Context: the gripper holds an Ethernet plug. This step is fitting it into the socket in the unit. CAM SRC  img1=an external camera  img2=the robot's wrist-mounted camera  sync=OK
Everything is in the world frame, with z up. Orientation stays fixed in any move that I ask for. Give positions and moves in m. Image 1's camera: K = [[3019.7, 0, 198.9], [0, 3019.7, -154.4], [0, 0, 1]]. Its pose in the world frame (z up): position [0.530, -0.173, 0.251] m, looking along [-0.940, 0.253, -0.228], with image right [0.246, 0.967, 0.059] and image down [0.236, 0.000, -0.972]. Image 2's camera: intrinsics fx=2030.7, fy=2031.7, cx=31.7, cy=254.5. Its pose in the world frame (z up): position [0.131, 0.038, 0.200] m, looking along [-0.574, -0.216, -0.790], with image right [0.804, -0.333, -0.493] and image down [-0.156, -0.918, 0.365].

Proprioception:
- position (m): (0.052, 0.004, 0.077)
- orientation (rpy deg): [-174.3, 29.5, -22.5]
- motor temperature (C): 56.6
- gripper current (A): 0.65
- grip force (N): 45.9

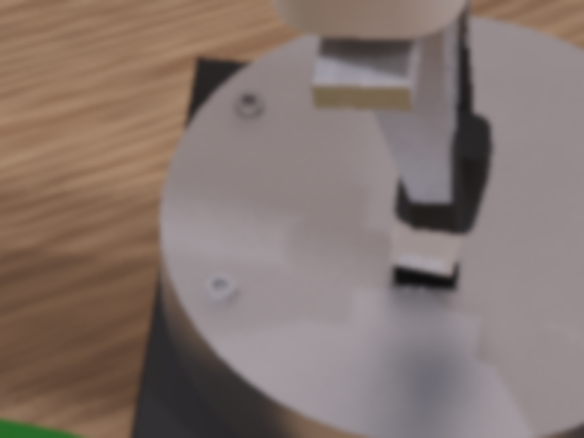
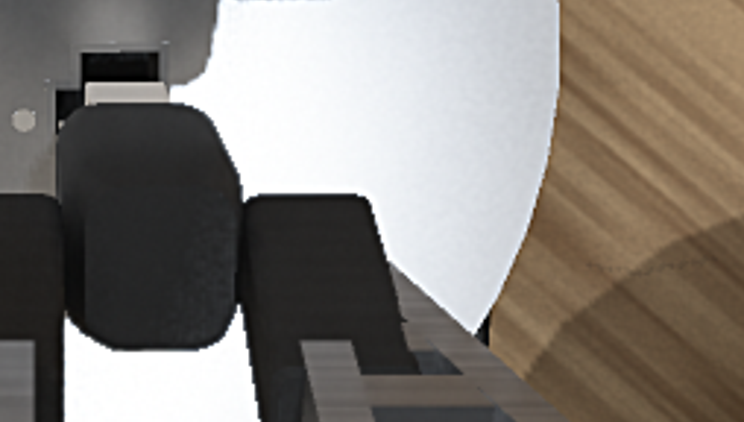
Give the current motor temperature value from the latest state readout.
56.6 C

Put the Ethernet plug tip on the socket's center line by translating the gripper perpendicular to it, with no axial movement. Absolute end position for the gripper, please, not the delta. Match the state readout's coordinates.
(0.052, 0.005, 0.077)
